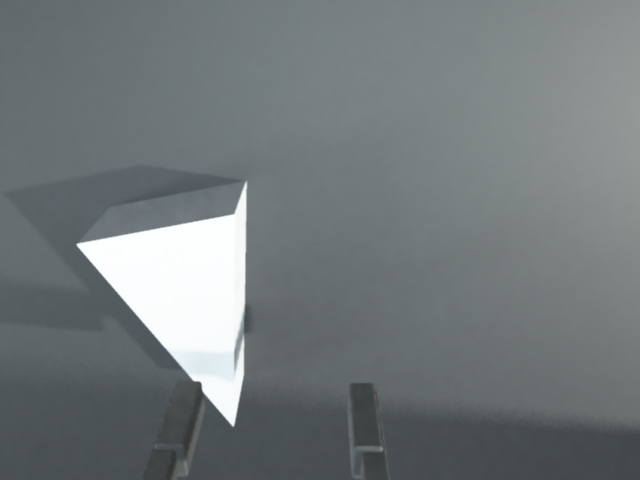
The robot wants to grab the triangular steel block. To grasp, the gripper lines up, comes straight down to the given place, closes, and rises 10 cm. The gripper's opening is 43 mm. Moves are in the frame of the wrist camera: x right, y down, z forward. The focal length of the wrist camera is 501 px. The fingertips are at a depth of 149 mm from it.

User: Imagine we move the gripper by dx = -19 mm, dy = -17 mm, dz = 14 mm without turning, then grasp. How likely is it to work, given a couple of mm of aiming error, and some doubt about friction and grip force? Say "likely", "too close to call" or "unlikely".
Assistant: likely
